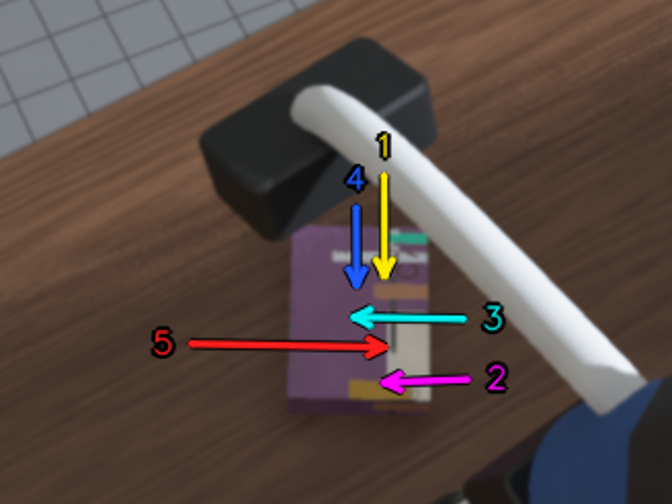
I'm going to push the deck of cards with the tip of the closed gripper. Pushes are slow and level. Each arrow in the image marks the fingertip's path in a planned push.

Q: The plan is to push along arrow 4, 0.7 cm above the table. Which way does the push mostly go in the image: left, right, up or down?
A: down

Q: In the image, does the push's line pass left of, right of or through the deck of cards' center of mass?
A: Through it

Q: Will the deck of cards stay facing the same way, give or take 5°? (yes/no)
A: yes
